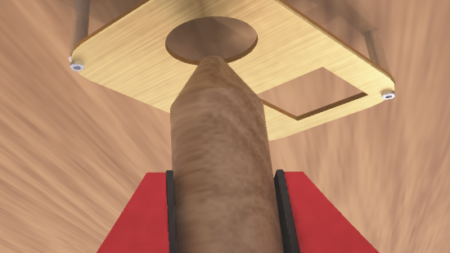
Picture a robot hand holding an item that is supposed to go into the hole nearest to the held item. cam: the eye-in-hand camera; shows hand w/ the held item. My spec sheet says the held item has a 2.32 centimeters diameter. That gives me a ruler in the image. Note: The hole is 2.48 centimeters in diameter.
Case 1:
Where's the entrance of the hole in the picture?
(211, 42)

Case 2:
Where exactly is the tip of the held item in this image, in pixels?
(212, 61)

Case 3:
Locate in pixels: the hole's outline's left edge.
(165, 46)

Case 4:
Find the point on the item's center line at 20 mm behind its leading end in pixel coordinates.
(218, 132)

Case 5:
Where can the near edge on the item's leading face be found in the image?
(211, 55)

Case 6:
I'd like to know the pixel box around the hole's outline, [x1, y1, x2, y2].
[165, 16, 257, 65]

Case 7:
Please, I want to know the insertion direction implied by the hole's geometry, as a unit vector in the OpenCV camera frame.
[-0.01, -0.82, 0.57]

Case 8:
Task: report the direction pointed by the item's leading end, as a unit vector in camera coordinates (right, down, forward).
[-0.01, -0.82, 0.57]

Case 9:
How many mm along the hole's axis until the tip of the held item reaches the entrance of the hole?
5.0 mm

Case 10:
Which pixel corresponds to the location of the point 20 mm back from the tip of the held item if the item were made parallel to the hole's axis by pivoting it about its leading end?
(218, 132)

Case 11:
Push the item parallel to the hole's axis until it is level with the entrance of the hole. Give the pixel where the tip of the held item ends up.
(210, 44)

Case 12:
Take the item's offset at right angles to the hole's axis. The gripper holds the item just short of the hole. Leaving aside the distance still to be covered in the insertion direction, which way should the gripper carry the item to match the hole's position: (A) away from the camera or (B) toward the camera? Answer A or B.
B

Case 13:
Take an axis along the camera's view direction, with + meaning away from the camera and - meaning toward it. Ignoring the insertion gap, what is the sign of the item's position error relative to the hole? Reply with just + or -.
+
